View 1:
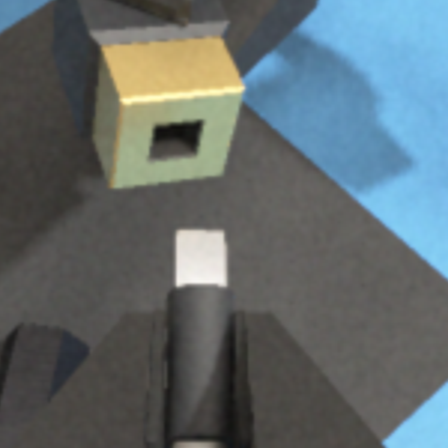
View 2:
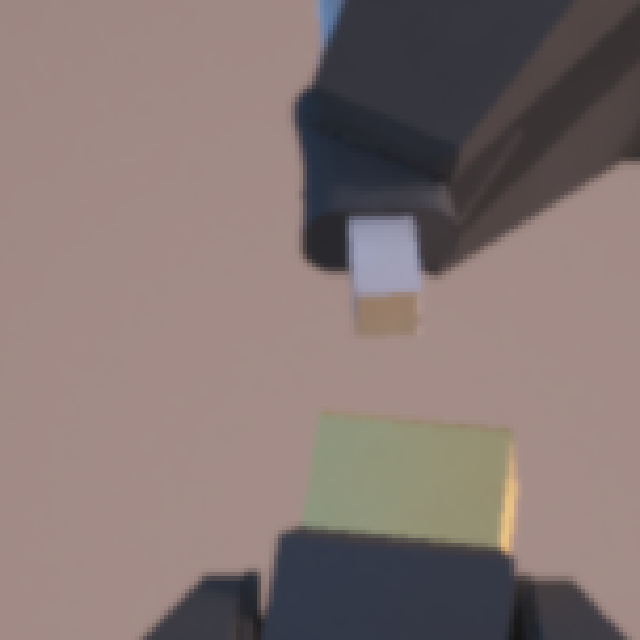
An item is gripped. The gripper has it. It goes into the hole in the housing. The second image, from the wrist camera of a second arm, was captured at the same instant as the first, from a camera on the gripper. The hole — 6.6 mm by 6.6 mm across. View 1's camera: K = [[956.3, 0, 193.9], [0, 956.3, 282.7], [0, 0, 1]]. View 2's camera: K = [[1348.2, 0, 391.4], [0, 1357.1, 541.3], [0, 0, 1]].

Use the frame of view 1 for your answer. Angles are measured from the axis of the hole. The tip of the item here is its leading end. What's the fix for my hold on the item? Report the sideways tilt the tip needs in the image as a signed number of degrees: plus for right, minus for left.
-19°
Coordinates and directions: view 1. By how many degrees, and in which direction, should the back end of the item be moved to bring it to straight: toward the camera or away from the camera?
7°, toward the camera
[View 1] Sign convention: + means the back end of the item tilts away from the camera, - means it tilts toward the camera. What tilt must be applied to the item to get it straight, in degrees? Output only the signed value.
-7
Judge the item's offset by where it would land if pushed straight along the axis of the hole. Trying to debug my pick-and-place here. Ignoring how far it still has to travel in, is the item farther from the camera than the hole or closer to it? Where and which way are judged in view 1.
Farther
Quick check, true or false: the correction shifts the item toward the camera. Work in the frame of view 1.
True
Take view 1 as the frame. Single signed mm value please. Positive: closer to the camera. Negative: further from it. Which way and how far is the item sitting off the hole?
-4.8
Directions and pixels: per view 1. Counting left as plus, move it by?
-2.0 mm
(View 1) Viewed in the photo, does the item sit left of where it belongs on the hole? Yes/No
Yes
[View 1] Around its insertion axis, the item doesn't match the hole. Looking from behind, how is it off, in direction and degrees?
Counter-clockwise by 7°
